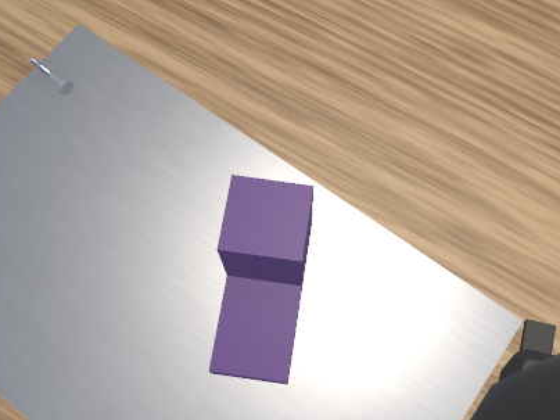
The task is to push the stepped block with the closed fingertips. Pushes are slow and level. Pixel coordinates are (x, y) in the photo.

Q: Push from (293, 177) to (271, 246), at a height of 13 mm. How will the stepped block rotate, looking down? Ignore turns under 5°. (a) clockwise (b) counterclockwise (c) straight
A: c
